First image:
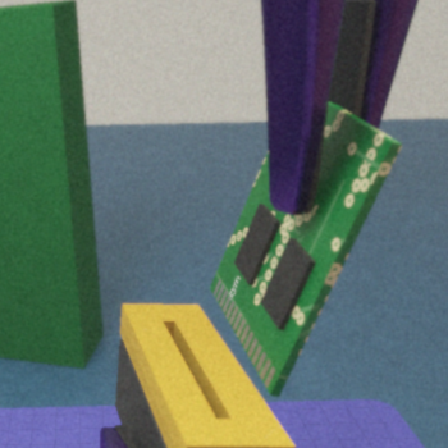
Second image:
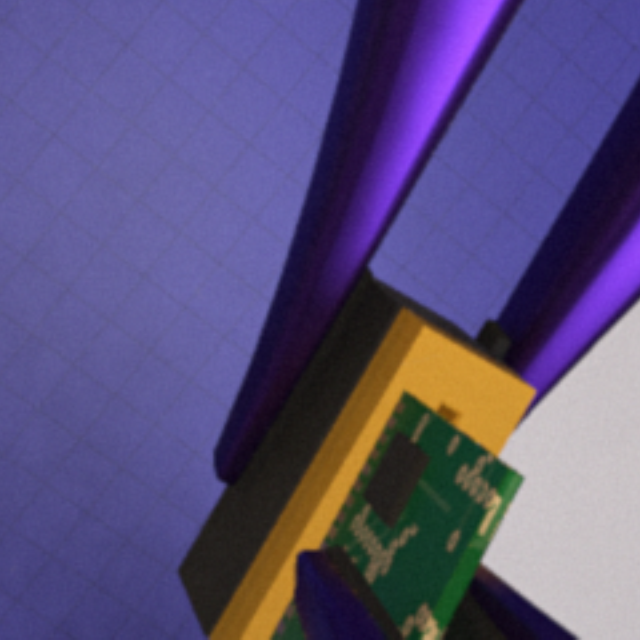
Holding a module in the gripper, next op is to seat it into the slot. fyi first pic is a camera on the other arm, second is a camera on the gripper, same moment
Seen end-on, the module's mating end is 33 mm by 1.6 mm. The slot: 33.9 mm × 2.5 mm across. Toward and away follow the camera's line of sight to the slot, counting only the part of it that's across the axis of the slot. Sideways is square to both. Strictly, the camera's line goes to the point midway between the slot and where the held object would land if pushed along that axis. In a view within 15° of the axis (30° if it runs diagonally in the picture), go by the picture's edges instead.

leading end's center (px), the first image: (239, 337)
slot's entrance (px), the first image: (193, 362)
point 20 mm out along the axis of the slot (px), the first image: (203, 262)
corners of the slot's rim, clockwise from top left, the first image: (163, 319), (174, 319), (232, 418), (217, 417)
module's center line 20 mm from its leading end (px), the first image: (282, 242)
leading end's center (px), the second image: (341, 519)
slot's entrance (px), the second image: (379, 531)
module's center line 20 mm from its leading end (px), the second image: (373, 565)
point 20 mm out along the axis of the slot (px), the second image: (444, 617)
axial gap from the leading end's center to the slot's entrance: 6 mm
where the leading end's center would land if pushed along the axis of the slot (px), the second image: (327, 498)
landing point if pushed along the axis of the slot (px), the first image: (236, 364)

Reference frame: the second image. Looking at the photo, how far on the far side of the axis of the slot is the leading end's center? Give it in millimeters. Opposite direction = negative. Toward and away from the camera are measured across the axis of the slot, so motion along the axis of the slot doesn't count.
-7

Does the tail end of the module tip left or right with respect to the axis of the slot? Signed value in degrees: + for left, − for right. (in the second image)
0.0

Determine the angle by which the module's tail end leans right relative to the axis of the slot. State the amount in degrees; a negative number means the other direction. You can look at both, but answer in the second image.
0.0

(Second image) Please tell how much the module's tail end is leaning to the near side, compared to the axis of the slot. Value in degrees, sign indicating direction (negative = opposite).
15.2

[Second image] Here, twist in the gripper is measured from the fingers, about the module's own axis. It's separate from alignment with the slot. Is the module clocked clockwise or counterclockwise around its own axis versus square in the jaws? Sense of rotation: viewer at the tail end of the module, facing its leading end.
clockwise

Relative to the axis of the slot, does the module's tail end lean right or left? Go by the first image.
right

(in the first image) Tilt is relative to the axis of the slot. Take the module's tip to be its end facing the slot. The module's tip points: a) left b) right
a
